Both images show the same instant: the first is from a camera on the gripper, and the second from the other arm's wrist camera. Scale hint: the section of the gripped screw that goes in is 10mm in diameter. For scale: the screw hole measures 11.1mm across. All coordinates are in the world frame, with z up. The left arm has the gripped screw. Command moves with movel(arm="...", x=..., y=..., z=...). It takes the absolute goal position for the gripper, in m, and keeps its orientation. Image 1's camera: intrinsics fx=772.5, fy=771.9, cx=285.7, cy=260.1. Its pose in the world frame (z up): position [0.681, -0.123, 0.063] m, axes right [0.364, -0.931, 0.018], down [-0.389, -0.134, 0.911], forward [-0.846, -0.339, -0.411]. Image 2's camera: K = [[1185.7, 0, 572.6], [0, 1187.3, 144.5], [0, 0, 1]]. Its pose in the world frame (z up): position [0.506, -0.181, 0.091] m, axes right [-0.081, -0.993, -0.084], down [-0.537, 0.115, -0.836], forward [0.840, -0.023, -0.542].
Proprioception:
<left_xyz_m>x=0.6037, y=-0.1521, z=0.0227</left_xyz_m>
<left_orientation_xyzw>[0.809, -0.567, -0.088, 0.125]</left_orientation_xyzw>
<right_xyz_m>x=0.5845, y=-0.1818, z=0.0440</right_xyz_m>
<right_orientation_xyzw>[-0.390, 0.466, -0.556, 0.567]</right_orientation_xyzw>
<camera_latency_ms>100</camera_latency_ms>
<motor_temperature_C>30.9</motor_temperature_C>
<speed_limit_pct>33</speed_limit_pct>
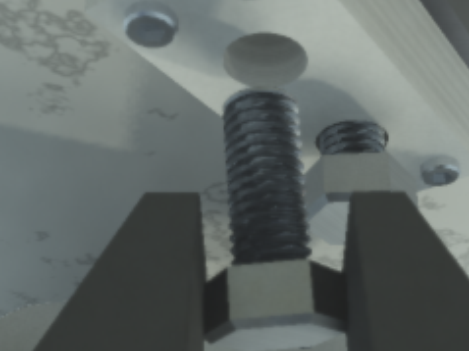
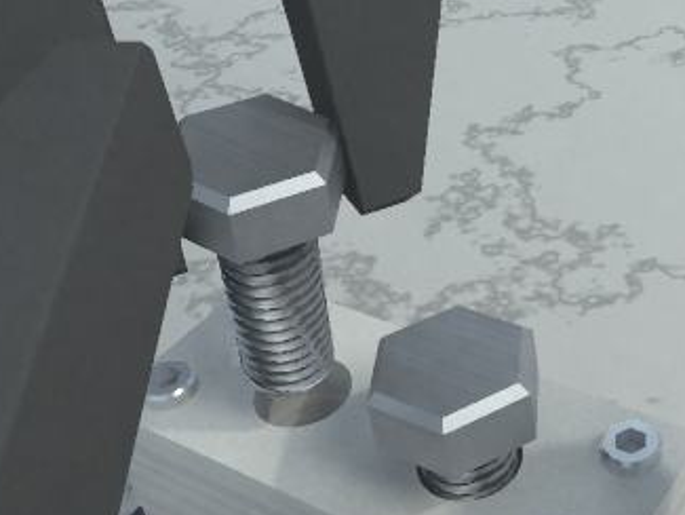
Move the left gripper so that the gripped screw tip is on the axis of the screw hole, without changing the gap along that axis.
movel(arm="left", x=0.6053, y=-0.1522, z=0.0227)
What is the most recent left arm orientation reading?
[0.809, -0.567, -0.088, 0.125]
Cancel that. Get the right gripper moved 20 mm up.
movel(arm="right", x=0.5845, y=-0.1818, z=0.0640)
